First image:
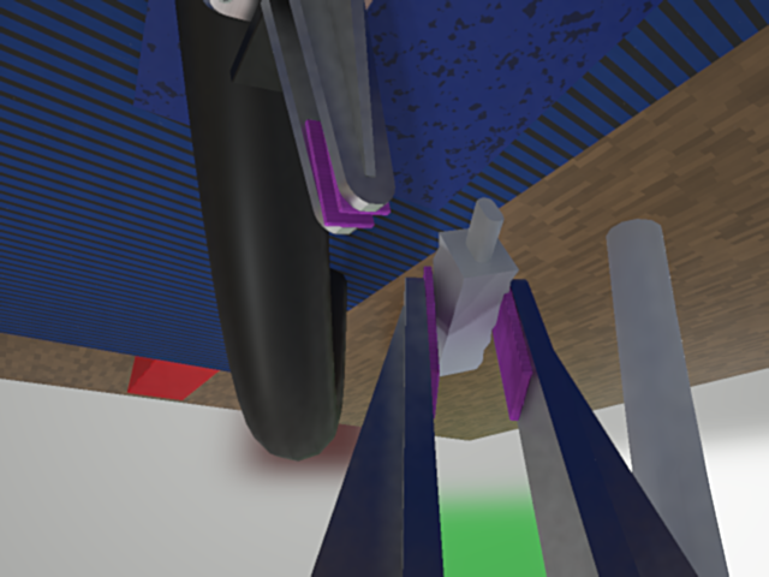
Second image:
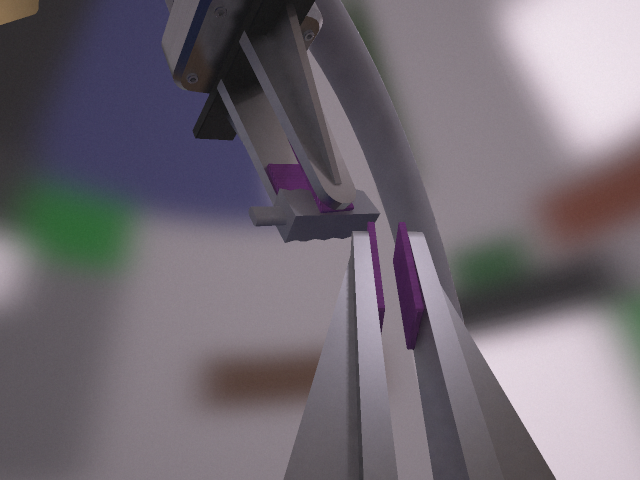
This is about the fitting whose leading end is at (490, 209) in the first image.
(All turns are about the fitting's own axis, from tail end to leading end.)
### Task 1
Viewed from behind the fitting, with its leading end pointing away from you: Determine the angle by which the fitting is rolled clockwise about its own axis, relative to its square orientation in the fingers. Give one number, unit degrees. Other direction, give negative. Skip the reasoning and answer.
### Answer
18
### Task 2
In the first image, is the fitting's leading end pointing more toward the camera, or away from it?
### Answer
Toward
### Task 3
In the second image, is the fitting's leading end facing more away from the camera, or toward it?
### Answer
Toward
